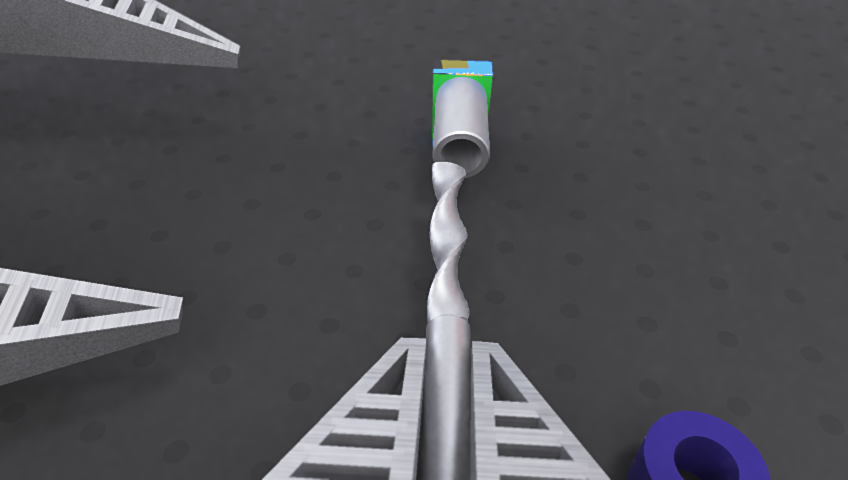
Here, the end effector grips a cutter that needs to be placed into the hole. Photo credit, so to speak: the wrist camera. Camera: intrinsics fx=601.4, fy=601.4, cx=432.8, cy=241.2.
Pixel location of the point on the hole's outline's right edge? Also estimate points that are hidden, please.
(482, 156)
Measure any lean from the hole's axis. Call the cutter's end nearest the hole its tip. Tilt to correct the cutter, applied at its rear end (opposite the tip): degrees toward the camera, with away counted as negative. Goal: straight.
3°
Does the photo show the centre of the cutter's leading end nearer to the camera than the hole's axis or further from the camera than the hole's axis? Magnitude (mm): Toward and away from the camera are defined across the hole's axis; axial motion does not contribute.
1 mm nearer
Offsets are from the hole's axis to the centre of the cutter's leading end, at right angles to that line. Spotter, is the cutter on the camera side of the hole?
Yes
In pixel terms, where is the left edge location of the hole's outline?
(440, 156)
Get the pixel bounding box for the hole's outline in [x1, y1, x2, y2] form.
[440, 138, 482, 173]
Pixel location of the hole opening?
(461, 156)
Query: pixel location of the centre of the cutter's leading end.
(449, 168)
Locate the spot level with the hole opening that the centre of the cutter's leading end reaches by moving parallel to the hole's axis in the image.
(449, 151)
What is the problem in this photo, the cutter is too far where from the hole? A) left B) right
A
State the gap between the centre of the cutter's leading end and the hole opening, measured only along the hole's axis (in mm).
7
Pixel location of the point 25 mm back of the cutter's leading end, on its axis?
(448, 249)
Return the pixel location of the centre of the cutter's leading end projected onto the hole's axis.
(461, 173)
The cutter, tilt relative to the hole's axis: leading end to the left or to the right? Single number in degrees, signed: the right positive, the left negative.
-1
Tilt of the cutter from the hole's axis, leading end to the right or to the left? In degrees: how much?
1° left
